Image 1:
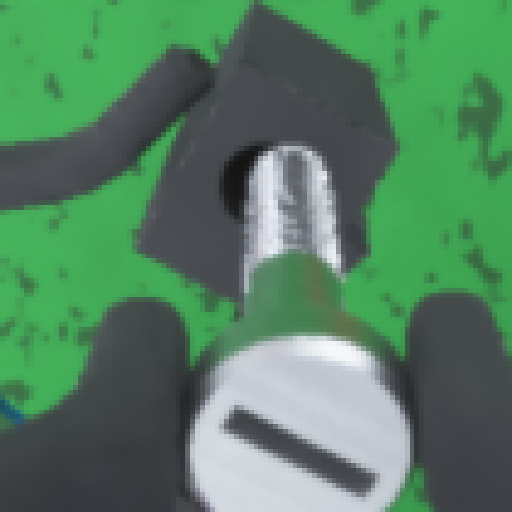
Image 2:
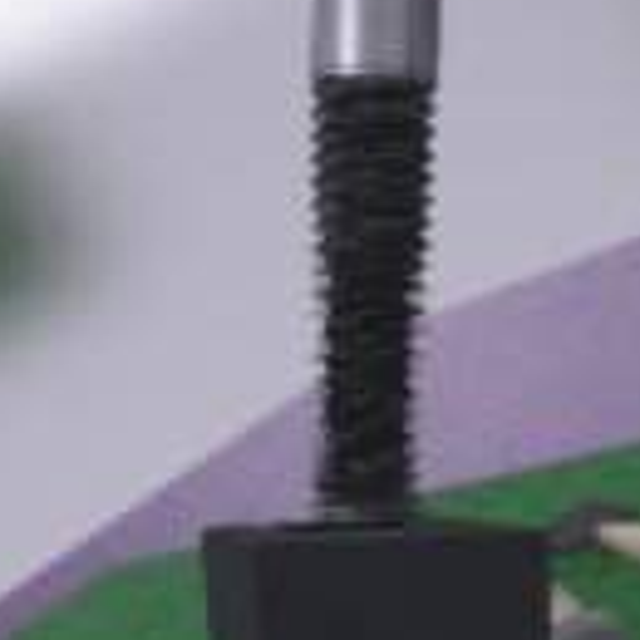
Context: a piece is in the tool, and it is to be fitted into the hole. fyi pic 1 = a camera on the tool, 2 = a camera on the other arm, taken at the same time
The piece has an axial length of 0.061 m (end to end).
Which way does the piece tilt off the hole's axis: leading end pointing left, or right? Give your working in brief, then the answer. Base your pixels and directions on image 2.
Leading end at (364, 512)
30 mm back along its center line: (373, 111)
If it were straight, that would be at (345, 115)
The difference has a component of 27.7 px right
At about 13.07 px/mm, that's 27.7 / 13.07 = 2.1 mm
Its rear end leans asin(2.1 / 30) = 4° that way, so its leading end points left
Final answer: Left
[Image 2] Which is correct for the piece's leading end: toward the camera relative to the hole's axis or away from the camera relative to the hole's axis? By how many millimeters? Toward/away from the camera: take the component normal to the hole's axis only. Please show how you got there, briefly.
Image 2: leading end at (364, 512), hole at (343, 526)
Image 1: leading end at (290, 183), hole at (264, 186)
Let g be the gap along the axis, d the offset away from image 2's camera, and s the offset to the right in image 2
s ≈ 1.8 mm
In image 2 it looks 1.1 mm out along the axis: 1.0 g + 0.05 d = 1.1
In image 1 it looks -0.6 mm out along the axis: 0.26 g - 0.74 d + 0.62 s = -0.6
Solving: g = 1.0 mm, d = 2.7 mm
Final answer: Away, 2.7 mm
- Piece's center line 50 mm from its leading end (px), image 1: (298, 386)
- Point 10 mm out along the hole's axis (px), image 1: (262, 209)
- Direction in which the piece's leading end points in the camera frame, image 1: [-0.06, -0.38, 0.92]
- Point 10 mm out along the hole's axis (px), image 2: (336, 397)
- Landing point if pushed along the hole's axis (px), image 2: (365, 524)
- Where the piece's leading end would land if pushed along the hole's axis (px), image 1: (290, 181)
